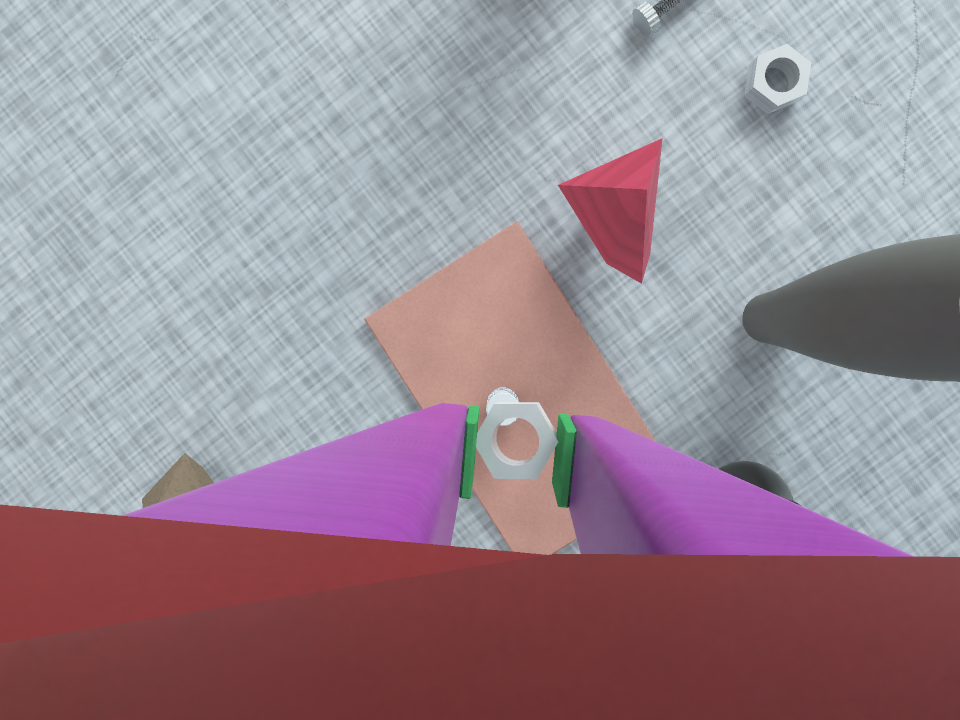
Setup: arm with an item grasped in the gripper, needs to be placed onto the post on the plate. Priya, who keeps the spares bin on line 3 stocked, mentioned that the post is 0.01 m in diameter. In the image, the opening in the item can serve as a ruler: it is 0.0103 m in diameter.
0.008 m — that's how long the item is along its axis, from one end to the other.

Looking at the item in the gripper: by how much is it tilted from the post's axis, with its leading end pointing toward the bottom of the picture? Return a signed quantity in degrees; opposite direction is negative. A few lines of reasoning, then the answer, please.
Leading end at [518, 437]
10 mm back along its center line: [514, 442]
If it were straight, that would be at [520, 444]
The difference has a component of 2.4 px toward the top of the picture
At about 4.69 px/mm, that's 2.4 / 4.69 = 0.5 mm
Its rear end leans asin(0.5 / 10) = 3° that way, so its leading end points toward the bottom of the picture
Answer: 3
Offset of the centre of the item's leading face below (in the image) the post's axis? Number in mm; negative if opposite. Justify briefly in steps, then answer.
Leading end at [518, 437], post at [503, 409]
Gap along the axis ≈ 44.1 mm
Pushed straight on, it lands at [514, 415]
Its miss has a component of 6.2 px toward the bottom of the picture
Scale that way ≈ 3.48 px/mm
Offset = 6.2 / 3.48 = 1.8 mm
Answer: 1.8
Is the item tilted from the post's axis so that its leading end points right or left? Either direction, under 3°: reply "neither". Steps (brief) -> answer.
Leading end at [518, 437]
10 mm back along its center line: [514, 442]
If it were straight, that would be at [520, 444]
The difference has a component of 6.0 px left
At about 4.72 px/mm, that's 6.0 / 4.72 = 1.3 mm
Its rear end leans asin(1.3 / 10) = 7° that way, so its leading end points right
Answer: Right
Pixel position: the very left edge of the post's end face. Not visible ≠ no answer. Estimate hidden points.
[486, 409]
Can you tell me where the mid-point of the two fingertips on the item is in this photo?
[515, 444]
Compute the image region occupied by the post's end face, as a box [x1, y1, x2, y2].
[486, 392, 520, 426]
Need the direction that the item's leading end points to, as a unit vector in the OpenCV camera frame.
[0.15, 0.02, 0.99]
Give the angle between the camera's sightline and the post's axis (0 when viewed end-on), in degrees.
6°
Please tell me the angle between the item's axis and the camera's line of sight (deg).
8°
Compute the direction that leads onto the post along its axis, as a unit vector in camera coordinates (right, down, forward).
[0.02, -0.04, 1.00]
